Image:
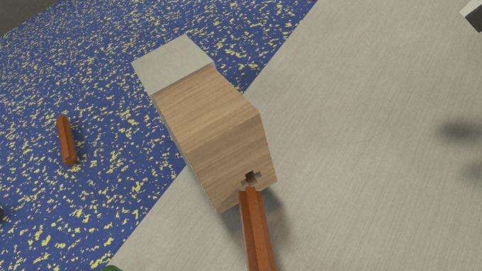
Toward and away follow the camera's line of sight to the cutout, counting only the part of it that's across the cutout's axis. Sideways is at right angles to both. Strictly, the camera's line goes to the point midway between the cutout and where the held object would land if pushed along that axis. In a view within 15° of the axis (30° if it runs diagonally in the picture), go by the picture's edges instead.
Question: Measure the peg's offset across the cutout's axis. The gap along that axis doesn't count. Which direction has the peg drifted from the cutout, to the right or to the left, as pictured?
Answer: It has drifted to the left.

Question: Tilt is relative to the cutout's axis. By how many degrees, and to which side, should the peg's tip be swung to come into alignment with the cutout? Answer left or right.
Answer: 19 degrees, left

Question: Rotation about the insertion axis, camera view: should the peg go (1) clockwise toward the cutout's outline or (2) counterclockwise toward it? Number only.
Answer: 2

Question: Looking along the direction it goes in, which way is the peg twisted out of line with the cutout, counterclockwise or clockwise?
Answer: It's twisted 20° clockwise out of line.

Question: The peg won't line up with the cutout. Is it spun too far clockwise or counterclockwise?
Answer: It's spun 20° too far clockwise.

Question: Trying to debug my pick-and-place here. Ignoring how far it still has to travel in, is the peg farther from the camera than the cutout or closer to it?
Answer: Farther

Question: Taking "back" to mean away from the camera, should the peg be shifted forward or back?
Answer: forward
